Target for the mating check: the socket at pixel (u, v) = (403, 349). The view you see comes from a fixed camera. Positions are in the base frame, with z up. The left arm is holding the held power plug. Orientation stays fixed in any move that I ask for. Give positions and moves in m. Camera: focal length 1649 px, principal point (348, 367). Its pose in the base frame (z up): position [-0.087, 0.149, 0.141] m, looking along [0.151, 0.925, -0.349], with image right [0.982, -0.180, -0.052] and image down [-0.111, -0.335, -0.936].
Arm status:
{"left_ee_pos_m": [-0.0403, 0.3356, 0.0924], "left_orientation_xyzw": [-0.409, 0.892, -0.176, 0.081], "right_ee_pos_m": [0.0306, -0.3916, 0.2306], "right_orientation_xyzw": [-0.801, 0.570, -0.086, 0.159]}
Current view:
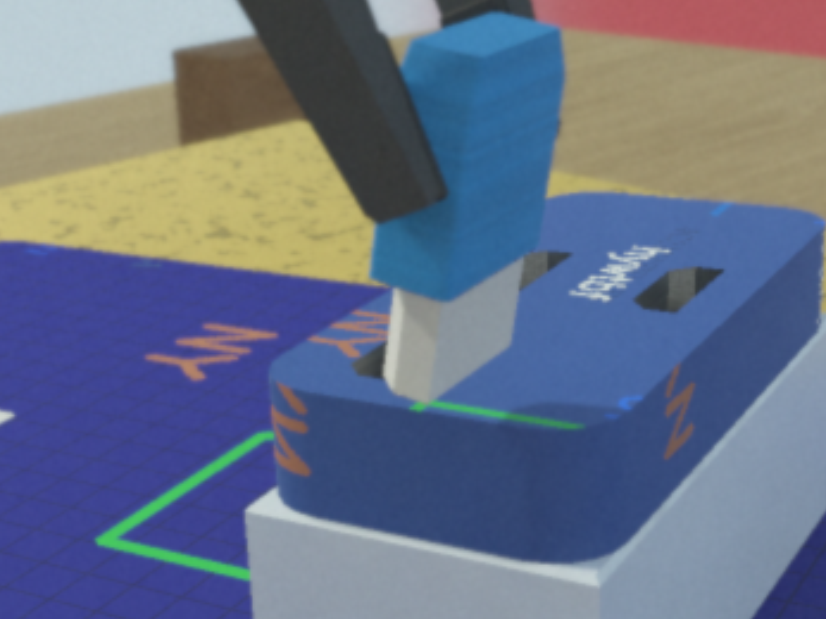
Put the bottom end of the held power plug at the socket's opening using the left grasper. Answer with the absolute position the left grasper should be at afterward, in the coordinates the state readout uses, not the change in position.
[-0.0391, 0.3662, 0.0838]
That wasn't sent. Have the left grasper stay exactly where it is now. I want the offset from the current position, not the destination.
[0.0000, 0.0000, 0.0000]
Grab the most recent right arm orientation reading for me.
[-0.801, 0.570, -0.086, 0.159]
